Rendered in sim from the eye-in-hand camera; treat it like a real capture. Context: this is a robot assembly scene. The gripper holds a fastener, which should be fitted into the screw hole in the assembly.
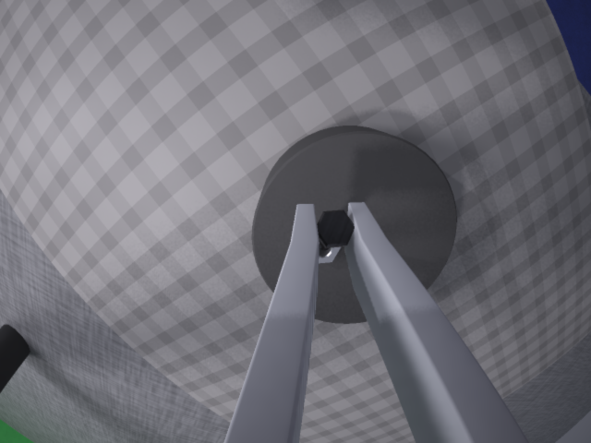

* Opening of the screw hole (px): [322, 249]
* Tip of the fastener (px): [324, 243]
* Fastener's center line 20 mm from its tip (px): [328, 237]
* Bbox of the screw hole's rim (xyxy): [313, 241, 331, 256]
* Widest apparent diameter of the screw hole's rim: 17 px
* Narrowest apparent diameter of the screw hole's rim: 15 px
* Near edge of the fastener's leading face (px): [322, 236]
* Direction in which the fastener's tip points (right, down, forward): [0.03, 0.16, 0.99]
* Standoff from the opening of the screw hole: 4.0 mm
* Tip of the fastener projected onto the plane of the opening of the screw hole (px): [323, 239]

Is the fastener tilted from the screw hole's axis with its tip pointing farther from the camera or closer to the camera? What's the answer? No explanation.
Farther

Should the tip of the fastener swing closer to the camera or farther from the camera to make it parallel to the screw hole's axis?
Closer

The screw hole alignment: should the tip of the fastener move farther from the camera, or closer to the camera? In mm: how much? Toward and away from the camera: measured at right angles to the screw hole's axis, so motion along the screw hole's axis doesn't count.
4.6 mm farther

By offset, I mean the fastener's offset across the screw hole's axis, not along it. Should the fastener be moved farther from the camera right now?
Yes
